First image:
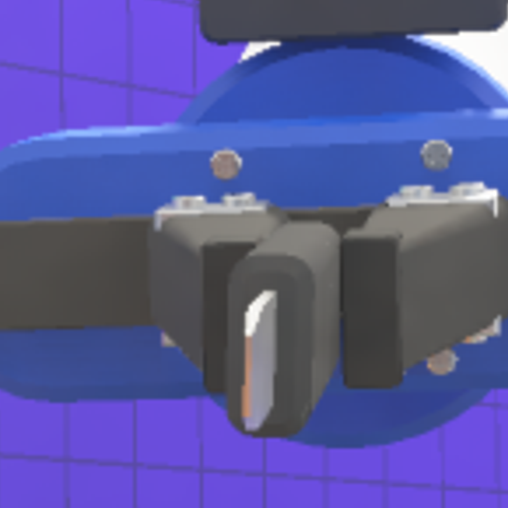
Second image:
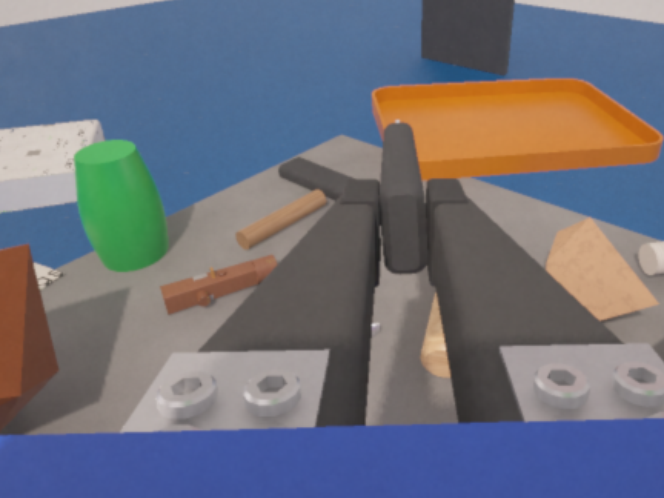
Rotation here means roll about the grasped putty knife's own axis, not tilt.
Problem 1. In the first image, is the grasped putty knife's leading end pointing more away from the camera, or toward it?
toward
